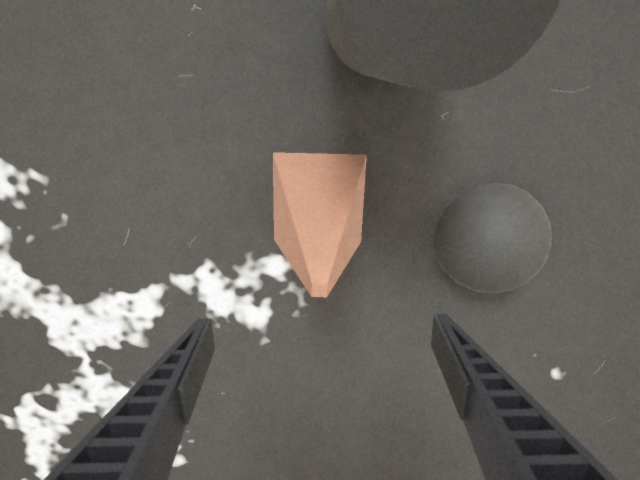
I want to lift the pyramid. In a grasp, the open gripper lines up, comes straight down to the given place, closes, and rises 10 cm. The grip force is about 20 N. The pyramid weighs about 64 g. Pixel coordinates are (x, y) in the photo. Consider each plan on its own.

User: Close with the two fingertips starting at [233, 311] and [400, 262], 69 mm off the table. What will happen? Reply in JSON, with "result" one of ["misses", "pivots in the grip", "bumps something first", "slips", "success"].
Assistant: {"result": "slips"}

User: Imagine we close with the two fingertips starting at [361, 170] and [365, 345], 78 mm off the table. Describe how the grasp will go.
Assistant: The fingers miss it, and close on air.

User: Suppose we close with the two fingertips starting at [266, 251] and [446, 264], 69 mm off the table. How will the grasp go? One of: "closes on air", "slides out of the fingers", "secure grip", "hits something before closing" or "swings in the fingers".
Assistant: secure grip

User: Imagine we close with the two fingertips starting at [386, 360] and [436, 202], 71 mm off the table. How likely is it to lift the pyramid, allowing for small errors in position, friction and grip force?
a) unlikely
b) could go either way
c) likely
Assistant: a

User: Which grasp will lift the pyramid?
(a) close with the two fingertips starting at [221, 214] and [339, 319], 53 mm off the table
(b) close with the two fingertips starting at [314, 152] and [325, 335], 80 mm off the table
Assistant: (b)

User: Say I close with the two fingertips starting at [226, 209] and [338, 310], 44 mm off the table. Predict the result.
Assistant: It slips out as the fingers close.

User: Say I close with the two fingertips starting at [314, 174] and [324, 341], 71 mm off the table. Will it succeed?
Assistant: Yes

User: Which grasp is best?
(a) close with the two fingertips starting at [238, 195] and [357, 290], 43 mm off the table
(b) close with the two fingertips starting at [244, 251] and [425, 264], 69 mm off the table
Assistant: (b)
